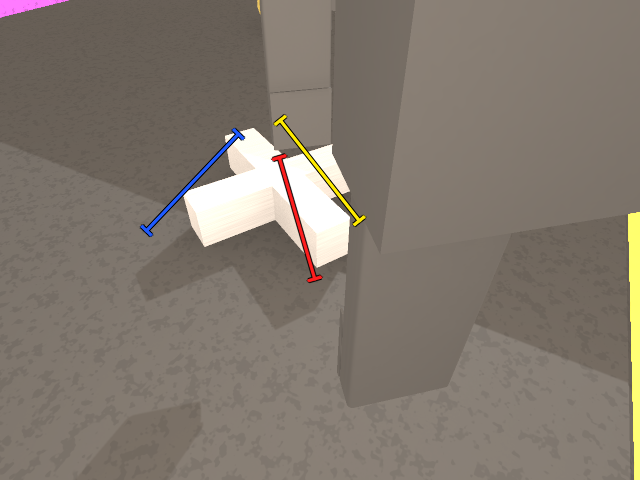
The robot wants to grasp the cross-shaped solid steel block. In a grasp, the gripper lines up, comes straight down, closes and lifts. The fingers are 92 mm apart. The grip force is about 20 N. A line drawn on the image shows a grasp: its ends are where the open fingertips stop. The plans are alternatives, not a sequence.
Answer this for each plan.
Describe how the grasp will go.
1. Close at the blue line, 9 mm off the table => It slips out as the fingers close.
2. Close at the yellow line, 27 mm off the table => The fingers miss it, and close on air.
